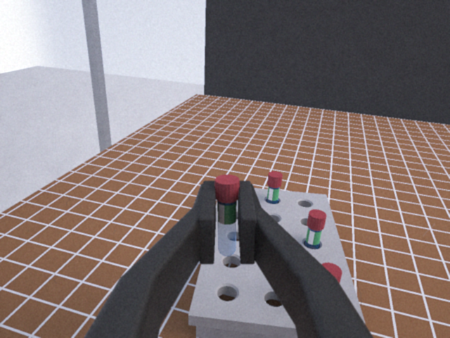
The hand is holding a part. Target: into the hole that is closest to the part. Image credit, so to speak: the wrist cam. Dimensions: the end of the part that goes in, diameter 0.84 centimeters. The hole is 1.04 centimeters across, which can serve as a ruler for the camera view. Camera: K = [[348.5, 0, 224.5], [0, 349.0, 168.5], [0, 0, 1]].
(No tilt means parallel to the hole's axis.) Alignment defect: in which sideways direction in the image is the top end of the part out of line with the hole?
Left
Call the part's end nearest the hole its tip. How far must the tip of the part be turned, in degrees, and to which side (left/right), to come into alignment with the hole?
2.7 degrees, left
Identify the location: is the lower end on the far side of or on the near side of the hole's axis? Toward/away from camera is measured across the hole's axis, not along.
near side
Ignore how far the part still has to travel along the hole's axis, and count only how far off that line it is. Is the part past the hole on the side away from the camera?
No
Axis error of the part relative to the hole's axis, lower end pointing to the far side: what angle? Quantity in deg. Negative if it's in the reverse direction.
-3.0
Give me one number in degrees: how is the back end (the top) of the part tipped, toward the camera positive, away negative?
-3.0°
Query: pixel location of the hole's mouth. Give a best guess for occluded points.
(227, 292)
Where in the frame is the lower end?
(226, 254)
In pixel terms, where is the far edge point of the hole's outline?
(227, 284)
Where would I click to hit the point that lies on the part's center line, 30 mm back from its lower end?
(227, 197)
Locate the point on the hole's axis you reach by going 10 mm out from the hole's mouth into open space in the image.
(228, 277)
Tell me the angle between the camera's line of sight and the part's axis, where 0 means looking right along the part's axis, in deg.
53.3°
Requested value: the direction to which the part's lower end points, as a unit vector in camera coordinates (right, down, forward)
[0.00, 0.92, 0.39]
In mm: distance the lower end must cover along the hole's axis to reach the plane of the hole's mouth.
28 mm
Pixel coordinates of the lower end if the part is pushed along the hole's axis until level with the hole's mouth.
(224, 298)
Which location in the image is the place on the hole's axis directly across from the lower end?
(229, 248)
